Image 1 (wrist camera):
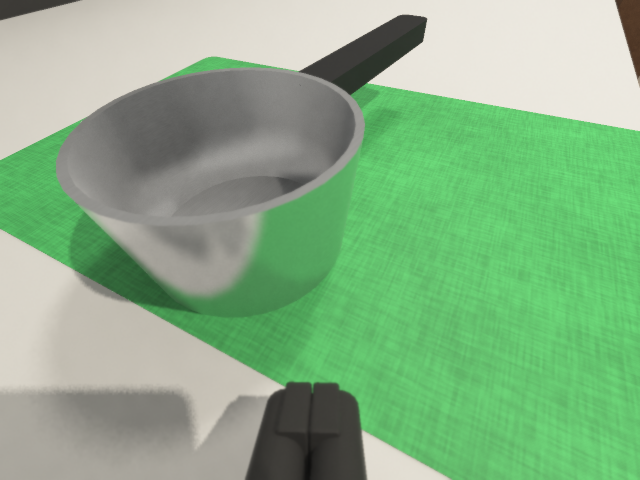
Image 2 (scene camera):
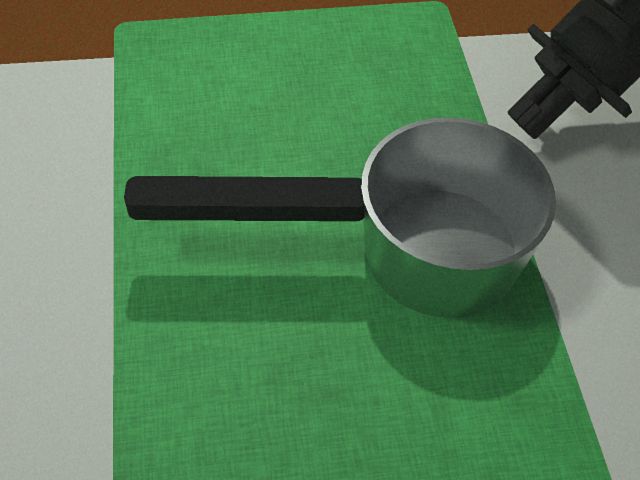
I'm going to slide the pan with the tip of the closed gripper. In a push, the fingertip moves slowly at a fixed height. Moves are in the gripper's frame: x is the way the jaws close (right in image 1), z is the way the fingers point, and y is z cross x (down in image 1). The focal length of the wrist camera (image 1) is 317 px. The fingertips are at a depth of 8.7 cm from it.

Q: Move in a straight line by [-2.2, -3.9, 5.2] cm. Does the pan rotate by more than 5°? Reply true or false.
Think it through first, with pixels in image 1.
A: The push goes from [312, 418] to [266, 240].
In image 1, it goes mostly up.
The center of mass is at [254, 184].
The push's line passes through the center of mass.
Pushing up, through the center of mass, slides it with almost no turn.
Answer: false
